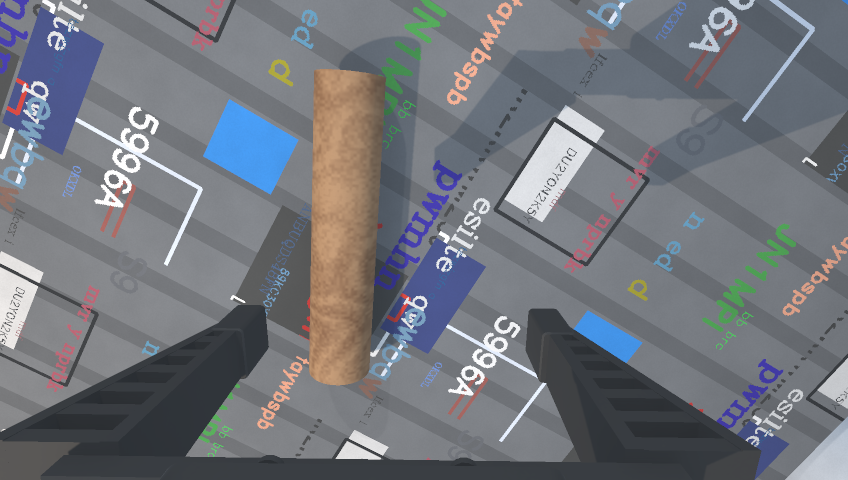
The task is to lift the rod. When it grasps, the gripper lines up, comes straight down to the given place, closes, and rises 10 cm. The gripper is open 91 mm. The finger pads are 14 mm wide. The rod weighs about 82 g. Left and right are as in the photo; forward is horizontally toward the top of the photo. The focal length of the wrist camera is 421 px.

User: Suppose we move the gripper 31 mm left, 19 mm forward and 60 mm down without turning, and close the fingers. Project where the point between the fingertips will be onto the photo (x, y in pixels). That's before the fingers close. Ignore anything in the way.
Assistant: [340, 236]

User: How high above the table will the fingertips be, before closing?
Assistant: 33 mm

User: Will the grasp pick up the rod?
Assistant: No.
